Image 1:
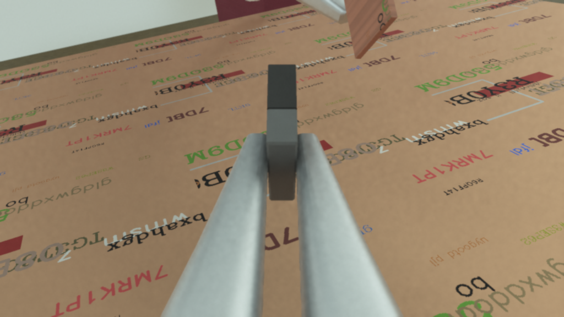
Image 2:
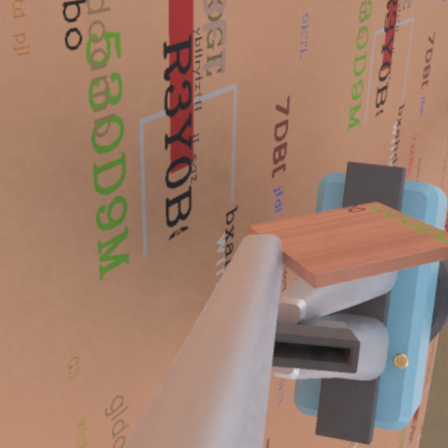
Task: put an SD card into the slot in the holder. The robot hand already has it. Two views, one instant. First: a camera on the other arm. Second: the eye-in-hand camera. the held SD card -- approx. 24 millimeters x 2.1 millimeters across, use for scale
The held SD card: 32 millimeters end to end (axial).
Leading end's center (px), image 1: [374, 40]
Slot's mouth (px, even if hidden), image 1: [281, 100]
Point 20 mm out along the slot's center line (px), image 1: [281, 49]
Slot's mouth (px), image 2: [290, 351]
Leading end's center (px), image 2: [314, 218]
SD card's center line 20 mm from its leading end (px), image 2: [360, 244]
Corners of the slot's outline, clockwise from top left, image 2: [230, 337], [351, 348], [349, 364], [229, 353]
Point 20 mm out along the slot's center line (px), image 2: [297, 373]
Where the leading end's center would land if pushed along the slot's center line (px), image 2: [304, 214]
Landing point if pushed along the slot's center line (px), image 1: [384, 102]
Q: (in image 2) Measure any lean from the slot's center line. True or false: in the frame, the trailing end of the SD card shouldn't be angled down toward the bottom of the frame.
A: True
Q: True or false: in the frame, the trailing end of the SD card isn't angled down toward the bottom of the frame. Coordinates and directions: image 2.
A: False
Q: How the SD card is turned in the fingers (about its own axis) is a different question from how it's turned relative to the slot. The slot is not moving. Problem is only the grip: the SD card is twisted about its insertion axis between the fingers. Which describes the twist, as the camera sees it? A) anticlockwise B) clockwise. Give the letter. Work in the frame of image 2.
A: A
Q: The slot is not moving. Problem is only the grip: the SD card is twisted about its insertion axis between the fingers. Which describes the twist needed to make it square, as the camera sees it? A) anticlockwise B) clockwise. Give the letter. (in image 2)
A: B
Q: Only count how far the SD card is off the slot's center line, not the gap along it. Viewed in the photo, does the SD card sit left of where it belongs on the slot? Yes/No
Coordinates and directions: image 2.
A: No
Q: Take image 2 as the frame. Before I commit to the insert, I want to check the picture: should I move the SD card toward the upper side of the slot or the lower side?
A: Move it toward the lower side in the picture.
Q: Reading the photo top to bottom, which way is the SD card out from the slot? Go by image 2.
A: Toward the top
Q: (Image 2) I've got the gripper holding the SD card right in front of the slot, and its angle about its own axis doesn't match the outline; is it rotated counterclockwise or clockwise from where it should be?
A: It's rotated 15° counterclockwise from where it should be.
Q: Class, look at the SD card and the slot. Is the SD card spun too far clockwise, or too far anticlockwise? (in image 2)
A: anticlockwise
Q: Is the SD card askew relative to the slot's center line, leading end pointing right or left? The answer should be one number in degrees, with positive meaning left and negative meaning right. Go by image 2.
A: 15
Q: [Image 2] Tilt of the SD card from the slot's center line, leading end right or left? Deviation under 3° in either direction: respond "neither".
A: Left
